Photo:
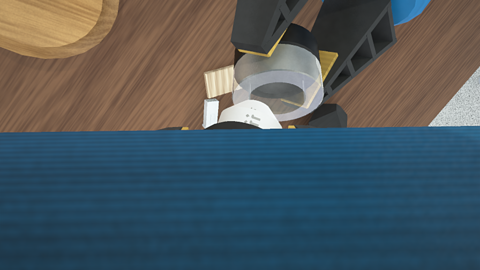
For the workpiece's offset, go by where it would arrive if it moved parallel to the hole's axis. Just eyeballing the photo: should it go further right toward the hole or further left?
It should go further right.
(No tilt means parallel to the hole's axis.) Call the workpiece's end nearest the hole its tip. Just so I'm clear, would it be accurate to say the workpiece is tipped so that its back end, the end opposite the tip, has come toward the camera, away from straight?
No
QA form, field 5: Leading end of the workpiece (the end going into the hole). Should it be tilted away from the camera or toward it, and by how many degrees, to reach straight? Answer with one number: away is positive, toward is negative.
2°
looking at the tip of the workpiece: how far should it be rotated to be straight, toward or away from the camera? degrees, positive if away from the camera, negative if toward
+2°
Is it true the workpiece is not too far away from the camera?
Yes
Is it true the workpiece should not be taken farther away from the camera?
No
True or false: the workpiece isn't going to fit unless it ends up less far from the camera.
False
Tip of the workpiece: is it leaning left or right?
Right.
